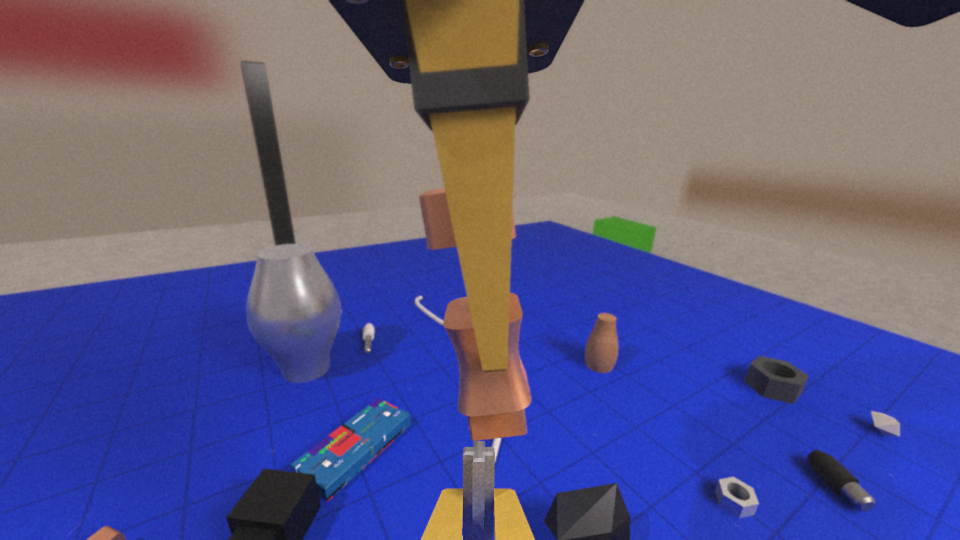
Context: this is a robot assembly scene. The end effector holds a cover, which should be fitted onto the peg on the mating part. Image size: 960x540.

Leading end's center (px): (498, 420)
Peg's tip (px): (479, 449)
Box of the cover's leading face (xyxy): [470, 401, 528, 442]
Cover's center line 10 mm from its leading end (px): (493, 387)
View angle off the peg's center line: 54°
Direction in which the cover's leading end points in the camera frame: [0.13, 0.95, 0.28]
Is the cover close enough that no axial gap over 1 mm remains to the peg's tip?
No
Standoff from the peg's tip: 8.1 mm
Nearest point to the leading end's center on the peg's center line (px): (479, 421)
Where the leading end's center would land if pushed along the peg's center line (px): (497, 447)
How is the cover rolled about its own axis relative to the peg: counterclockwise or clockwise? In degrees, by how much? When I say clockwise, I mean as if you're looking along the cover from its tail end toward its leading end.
0°
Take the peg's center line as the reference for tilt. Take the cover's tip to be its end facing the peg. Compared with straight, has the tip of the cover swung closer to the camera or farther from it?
farther
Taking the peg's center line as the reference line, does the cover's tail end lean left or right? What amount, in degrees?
8° left
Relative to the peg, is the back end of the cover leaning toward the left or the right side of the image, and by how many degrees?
Toward the left side, 8 degrees
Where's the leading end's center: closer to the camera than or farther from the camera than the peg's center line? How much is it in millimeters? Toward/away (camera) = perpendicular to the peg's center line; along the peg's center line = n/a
0.9 mm farther
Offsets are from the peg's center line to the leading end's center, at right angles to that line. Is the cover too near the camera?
No
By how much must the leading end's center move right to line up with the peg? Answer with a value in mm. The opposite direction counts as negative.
-4.9
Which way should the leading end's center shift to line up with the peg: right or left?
Left
